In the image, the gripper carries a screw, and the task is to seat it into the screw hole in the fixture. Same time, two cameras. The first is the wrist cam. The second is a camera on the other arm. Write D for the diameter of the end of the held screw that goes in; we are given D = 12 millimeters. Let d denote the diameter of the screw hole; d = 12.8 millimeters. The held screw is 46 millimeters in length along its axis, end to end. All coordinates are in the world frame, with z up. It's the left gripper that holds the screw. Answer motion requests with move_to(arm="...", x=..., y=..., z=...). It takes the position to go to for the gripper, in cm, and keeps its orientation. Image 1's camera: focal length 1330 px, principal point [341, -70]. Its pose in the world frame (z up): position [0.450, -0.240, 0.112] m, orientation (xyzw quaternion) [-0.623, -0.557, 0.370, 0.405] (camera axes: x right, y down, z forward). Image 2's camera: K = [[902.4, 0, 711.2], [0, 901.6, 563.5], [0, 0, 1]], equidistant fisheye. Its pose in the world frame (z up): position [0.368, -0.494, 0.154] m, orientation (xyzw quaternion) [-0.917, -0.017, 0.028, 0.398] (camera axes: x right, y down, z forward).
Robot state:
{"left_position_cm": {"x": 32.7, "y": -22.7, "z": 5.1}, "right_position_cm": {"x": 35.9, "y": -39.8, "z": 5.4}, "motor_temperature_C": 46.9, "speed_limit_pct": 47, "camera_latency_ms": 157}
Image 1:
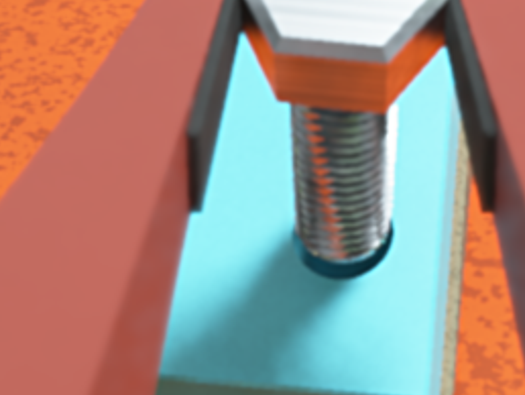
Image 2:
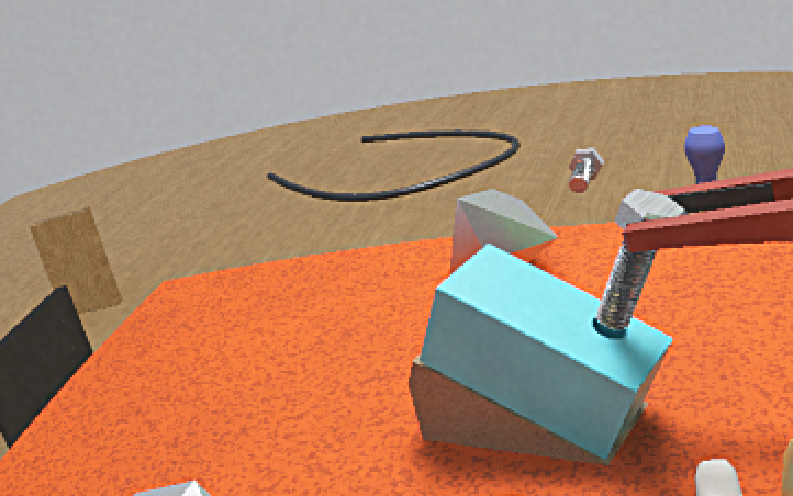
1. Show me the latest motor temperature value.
46.9 C
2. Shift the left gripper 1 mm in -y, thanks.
move_to(arm="left", x=32.7, y=-22.8, z=5.1)
